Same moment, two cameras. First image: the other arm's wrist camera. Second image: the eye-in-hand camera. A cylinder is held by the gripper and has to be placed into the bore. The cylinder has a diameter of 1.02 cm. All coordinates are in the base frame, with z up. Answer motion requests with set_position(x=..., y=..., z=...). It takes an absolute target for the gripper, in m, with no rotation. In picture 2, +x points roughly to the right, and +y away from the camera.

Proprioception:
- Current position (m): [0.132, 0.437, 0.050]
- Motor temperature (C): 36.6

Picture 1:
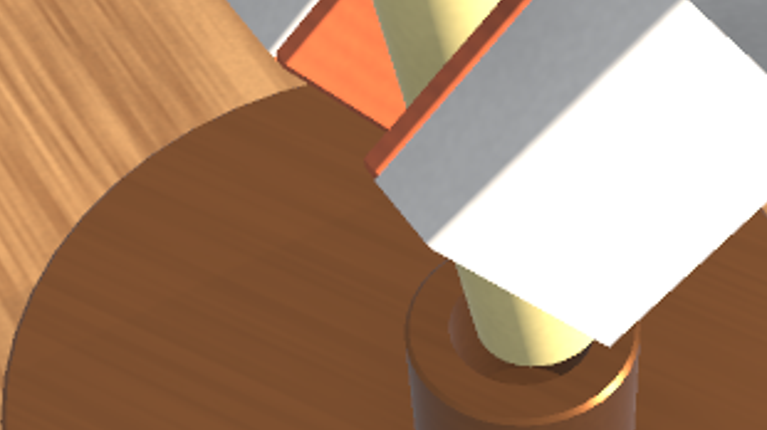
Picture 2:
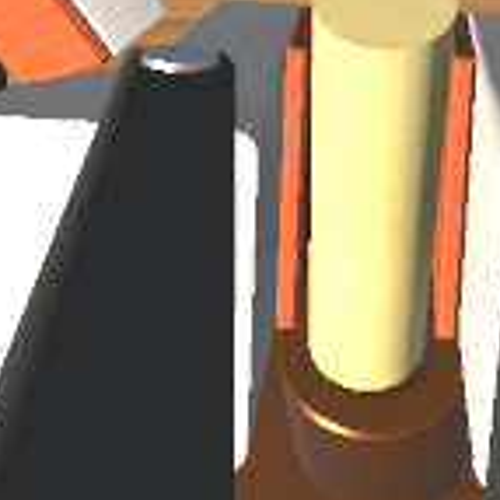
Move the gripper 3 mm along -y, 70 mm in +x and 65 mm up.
set_position(x=0.202, y=0.434, z=0.115)
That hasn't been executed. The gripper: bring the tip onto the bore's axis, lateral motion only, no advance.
set_position(x=0.133, y=0.438, z=0.050)
